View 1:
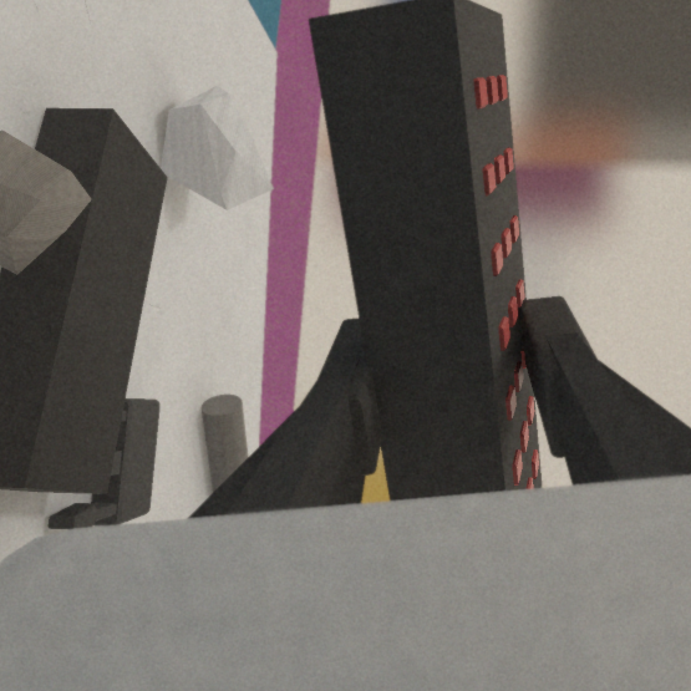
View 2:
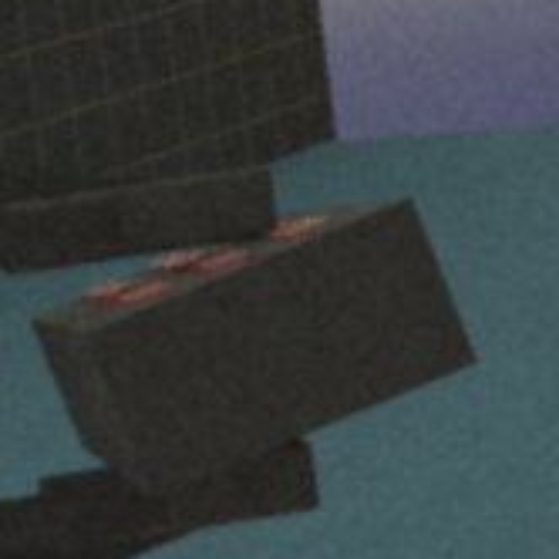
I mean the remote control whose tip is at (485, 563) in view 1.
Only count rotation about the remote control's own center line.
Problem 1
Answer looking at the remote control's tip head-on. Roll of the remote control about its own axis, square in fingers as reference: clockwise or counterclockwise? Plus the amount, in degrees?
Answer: 14 deg counterclockwise
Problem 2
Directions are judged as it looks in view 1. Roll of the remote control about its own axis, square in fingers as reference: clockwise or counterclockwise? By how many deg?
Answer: 14 deg clockwise
